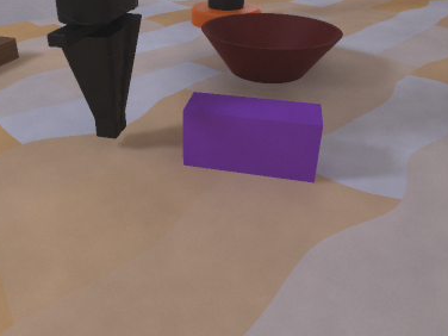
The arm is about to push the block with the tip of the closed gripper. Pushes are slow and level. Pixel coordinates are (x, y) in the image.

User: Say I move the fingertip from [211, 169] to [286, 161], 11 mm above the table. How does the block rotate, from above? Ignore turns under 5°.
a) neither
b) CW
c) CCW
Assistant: c
